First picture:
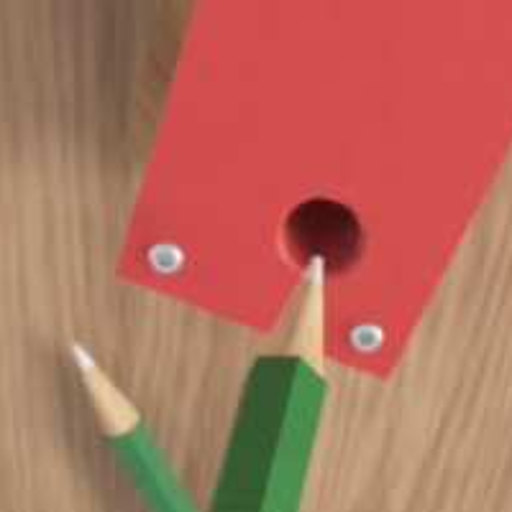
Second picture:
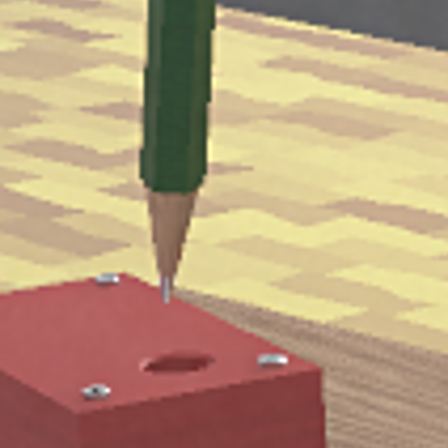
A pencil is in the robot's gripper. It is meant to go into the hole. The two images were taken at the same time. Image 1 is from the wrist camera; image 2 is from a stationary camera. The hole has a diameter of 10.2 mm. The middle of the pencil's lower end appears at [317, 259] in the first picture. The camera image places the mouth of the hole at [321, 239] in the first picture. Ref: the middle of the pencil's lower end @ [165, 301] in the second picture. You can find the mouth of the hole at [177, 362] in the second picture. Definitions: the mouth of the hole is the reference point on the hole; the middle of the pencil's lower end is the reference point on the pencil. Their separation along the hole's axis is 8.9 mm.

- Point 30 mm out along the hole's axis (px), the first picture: [302, 367]
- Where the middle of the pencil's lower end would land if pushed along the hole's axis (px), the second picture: [169, 361]
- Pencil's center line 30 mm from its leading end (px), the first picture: [267, 453]
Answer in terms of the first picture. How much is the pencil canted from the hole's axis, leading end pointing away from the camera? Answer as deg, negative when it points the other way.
-15
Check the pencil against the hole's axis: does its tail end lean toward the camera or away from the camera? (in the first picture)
Away
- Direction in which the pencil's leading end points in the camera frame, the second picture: [-0.06, 0.89, 0.44]
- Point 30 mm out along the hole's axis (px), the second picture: [165, 161]
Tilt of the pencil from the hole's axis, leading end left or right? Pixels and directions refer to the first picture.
Right
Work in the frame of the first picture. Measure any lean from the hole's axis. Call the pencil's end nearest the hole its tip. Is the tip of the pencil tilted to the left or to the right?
The tip is tilted to the right.
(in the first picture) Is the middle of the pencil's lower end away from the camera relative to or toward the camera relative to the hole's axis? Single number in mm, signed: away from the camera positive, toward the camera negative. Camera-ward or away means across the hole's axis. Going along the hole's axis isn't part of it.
-1.7
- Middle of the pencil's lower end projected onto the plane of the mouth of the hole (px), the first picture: [321, 226]
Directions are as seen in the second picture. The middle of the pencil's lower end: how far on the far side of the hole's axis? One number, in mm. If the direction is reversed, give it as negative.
1.2
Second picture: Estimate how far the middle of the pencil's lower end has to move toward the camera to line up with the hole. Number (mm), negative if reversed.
1.2
